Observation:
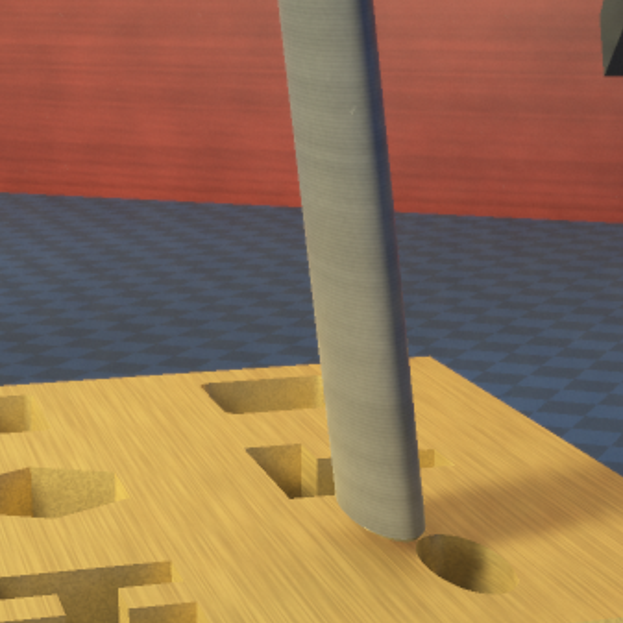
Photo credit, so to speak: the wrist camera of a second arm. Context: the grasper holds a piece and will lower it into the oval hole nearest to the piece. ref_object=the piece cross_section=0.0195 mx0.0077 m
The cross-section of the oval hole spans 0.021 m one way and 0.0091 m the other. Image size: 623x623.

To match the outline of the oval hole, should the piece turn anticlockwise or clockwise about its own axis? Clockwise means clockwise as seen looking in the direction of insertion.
Clockwise
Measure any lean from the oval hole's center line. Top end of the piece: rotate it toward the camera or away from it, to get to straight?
Away
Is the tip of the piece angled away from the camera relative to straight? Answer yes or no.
yes
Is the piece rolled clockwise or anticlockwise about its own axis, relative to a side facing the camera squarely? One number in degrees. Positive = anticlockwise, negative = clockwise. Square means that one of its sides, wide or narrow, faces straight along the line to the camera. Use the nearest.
+21
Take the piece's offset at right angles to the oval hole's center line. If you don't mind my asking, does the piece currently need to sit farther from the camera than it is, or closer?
closer
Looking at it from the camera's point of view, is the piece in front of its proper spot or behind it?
behind
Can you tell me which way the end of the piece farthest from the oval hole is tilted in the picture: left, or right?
Left
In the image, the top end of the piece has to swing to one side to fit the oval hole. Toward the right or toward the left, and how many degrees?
Toward the right, 6°
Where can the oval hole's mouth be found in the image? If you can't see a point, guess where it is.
(465, 563)
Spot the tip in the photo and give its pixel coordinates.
(380, 514)
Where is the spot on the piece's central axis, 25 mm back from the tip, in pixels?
(357, 309)
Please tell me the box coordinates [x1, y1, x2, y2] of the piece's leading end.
[341, 488, 420, 542]
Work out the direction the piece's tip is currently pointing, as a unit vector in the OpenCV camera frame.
[0.11, 0.94, 0.32]
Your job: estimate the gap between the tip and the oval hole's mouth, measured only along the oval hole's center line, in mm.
3 mm
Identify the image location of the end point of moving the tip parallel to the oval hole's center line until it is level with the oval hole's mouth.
(380, 537)
